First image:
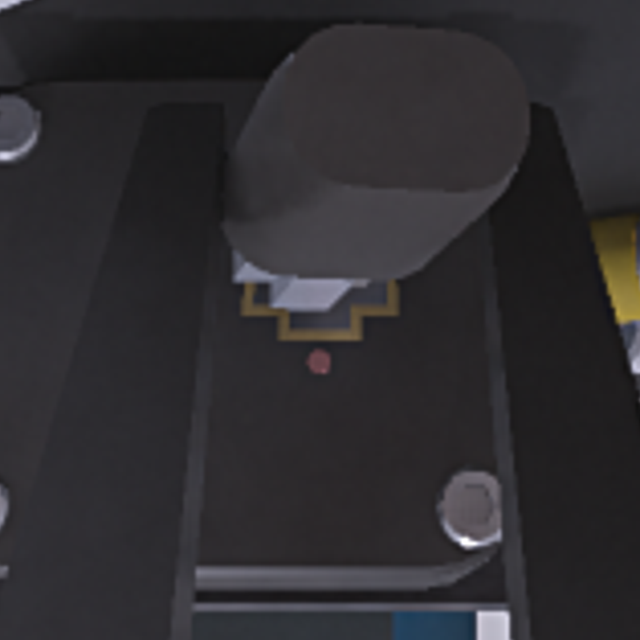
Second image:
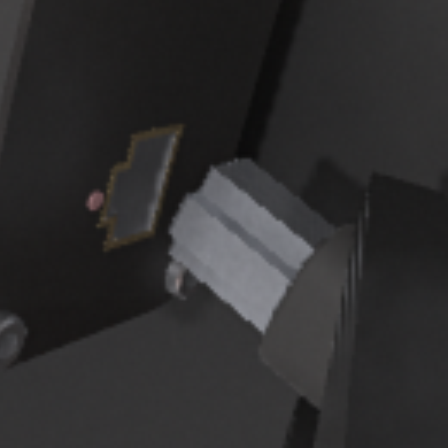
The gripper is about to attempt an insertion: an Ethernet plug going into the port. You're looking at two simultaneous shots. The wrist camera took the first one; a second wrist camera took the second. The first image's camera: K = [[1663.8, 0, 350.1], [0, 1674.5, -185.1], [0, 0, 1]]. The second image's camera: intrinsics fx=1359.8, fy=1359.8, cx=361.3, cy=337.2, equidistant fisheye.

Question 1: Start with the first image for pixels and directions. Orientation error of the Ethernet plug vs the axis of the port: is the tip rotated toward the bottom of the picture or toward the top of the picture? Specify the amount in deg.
0°
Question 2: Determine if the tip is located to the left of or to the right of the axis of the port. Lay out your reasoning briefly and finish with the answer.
Tip at (299, 245), port at (320, 265)
Gap along the axis ≈ 8.5 mm
Pushed straight in, it lands at (301, 266)
Its miss has a component of 18.6 px left
Scale that way ≈ 10.73 px/mm
Offset = 18.6 / 10.73 = 1.7 mm
=> left
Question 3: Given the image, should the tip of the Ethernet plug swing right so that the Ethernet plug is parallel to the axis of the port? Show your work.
Tip at (299, 245)
30 mm back along its center line: (371, 153)
If it were straight, that would be at (287, 150)
The difference has a component of 83.8 px right
At about 13.74 px/mm, that's 83.8 / 13.74 = 6.1 mm
Its back end leans asin(6.1 / 30) = 12° that way, so its tip points left
=> yes
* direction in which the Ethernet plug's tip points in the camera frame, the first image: [-0.20, 0.45, 0.87]
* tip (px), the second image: (206, 204)
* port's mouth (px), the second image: (143, 186)
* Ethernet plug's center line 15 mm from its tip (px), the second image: (309, 288)
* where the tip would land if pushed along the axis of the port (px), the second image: (147, 172)
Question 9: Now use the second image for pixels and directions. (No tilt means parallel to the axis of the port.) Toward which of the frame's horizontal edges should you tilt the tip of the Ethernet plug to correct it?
Toward the bottom edge
